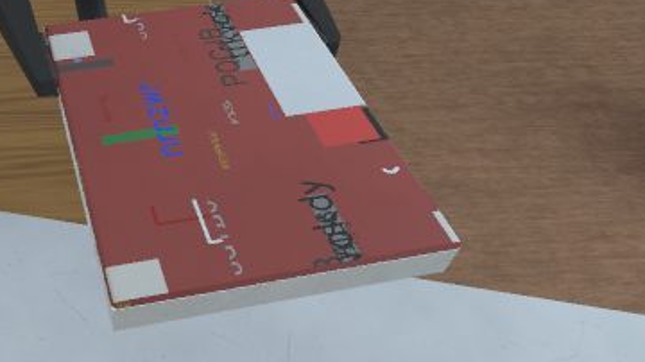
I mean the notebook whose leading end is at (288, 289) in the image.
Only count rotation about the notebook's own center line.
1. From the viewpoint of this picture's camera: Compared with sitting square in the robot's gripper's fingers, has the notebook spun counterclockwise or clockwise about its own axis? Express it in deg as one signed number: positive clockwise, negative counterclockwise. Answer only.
-2

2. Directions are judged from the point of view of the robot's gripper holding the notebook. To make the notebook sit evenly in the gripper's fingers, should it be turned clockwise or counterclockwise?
Counterclockwise

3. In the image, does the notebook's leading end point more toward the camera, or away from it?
Toward

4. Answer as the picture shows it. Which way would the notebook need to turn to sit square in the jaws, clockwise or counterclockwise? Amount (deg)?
2° clockwise
